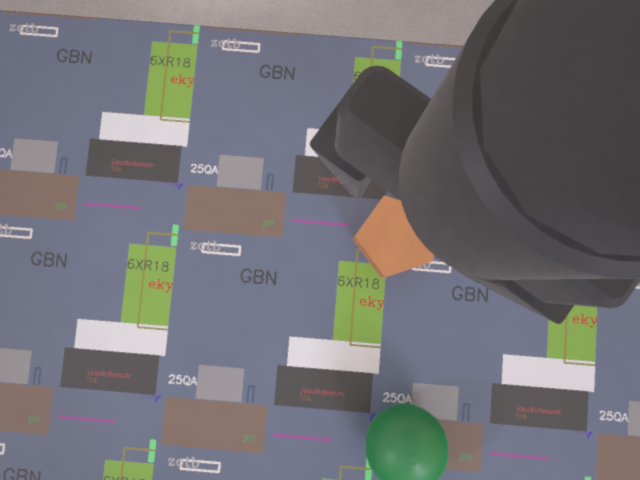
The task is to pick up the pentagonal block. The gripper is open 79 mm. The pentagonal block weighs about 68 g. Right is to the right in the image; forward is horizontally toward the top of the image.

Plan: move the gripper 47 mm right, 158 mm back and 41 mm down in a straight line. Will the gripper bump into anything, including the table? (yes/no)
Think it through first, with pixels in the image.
Path of the gripper's tip: (409, 231) to (468, 455)
Height above the table: 76 mm to 36 mm
After 159 mm, a finger hits the ball at (418, 412).
Answer: yes
